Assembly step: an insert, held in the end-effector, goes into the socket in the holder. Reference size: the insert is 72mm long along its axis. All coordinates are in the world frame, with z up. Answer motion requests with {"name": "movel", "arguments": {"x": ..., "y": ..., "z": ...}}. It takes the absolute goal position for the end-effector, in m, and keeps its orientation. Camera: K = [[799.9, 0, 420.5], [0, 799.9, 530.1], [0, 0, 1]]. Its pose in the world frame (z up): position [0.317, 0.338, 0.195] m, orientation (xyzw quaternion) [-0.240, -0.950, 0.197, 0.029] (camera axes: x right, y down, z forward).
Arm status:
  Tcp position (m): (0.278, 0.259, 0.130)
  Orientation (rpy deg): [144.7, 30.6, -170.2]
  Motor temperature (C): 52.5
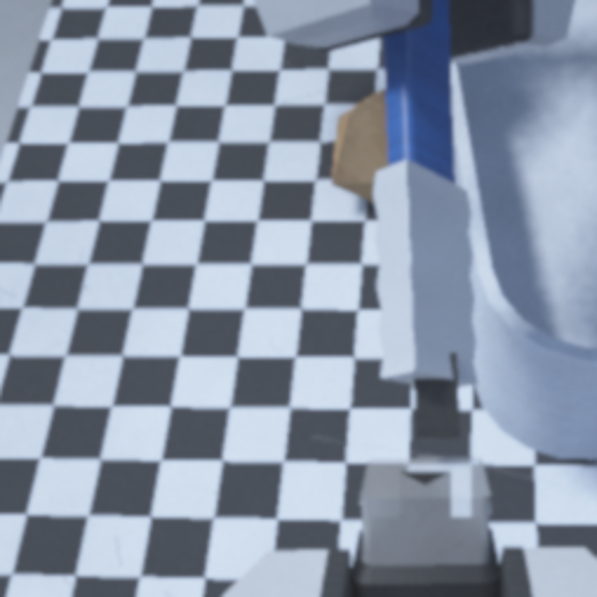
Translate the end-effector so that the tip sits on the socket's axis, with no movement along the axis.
{"name": "movel", "arguments": {"x": 0.280, "y": 0.260, "z": 0.132}}
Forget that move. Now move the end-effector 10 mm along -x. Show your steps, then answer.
Now at (0.278, 0.259, 0.130)
Move by (-0.010, 0.000, 0.000)
x: 0.278 - 0.010 = 0.268
y: 0.259 + 0.000 = 0.259
z: 0.130 + 0.000 = 0.130
Final answer: {"name": "movel", "arguments": {"x": 0.268, "y": 0.259, "z": 0.130}}
